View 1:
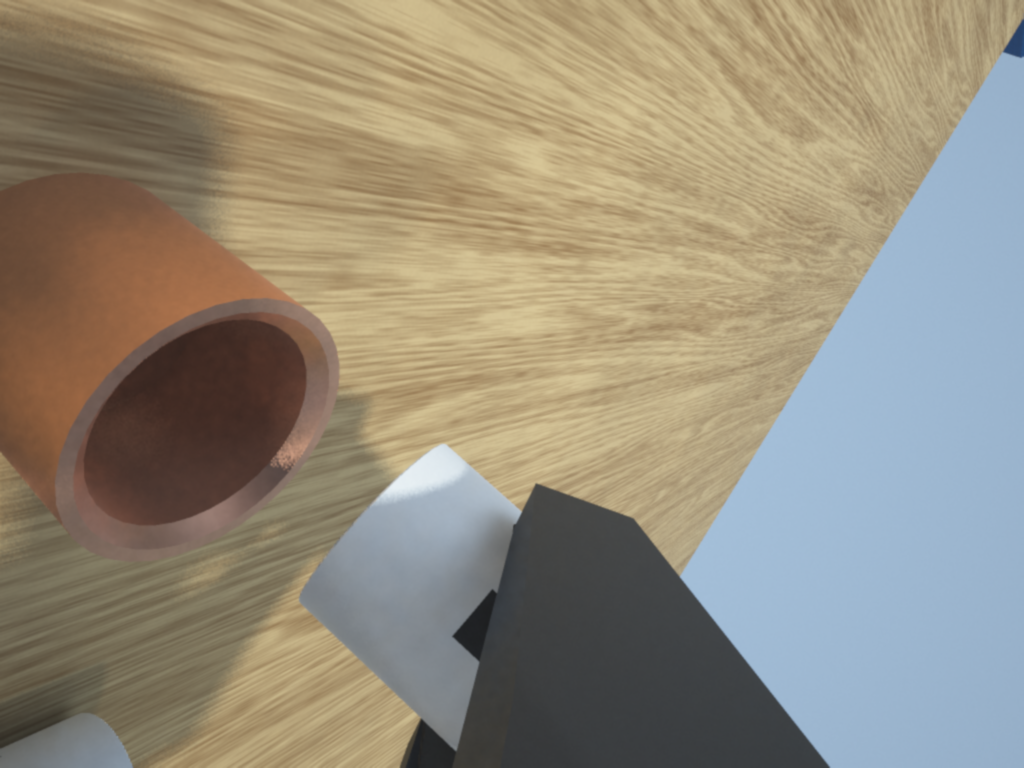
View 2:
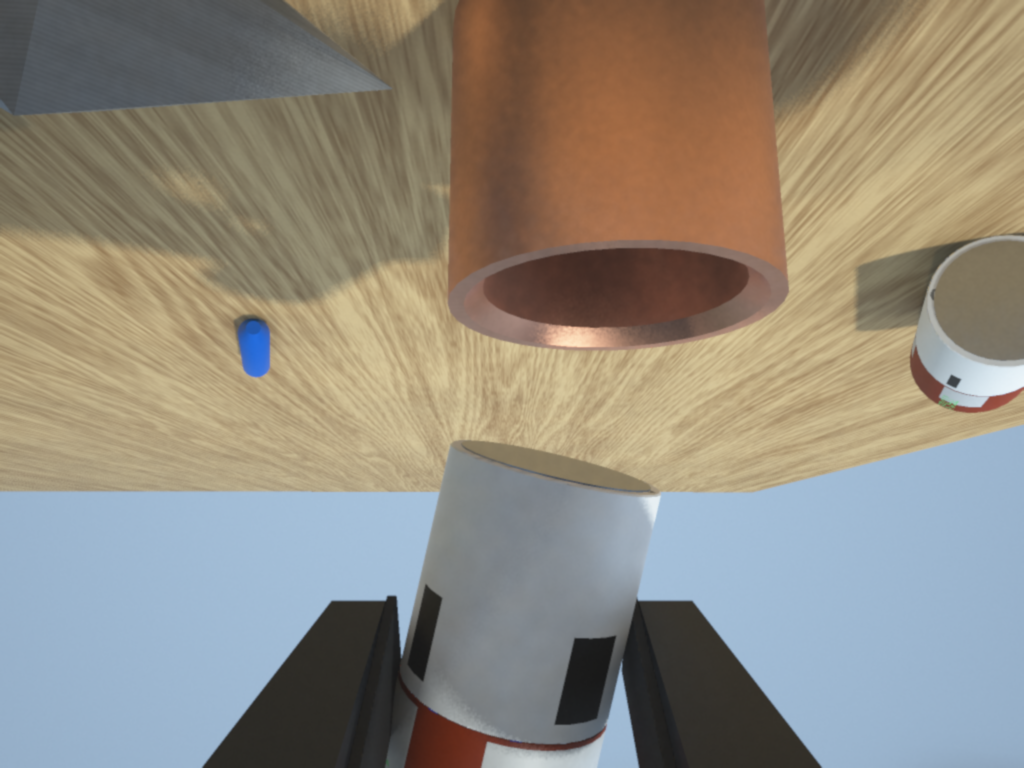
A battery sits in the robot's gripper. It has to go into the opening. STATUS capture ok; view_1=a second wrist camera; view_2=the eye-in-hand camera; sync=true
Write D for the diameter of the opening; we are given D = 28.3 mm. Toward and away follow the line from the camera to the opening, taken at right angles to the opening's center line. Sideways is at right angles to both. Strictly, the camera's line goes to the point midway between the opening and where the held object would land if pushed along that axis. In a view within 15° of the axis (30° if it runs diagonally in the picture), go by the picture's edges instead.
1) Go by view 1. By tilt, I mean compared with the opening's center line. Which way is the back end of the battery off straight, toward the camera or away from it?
Away from the camera, by 19°.
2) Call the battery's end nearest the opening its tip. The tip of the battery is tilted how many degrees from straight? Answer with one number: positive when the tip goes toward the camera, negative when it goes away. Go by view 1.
+19°
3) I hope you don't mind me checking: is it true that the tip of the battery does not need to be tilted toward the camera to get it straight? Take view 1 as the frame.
Yes
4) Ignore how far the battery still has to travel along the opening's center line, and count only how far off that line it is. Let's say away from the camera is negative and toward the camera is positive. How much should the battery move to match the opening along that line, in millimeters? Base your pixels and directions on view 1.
+14.2 mm
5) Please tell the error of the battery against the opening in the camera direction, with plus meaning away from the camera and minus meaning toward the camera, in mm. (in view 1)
+14.2 mm
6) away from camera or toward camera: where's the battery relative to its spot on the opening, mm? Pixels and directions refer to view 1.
away from camera, 14.2 mm
